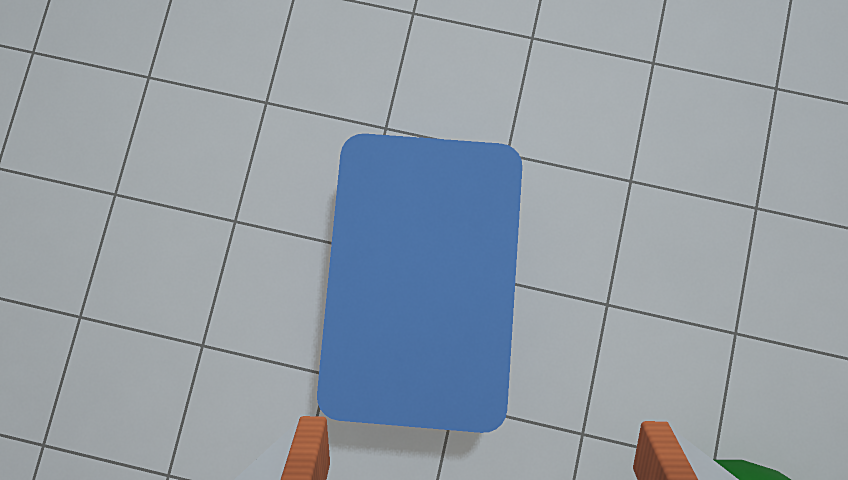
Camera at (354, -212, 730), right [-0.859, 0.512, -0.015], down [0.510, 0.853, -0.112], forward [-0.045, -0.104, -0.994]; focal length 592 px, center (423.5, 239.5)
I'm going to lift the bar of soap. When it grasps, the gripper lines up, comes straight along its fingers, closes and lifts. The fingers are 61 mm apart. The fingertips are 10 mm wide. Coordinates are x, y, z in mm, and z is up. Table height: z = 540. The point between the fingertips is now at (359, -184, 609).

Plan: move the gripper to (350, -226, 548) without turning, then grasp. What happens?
It's held firmly, and lifts cleanly.

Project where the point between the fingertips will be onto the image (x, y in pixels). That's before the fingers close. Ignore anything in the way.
(421, 262)
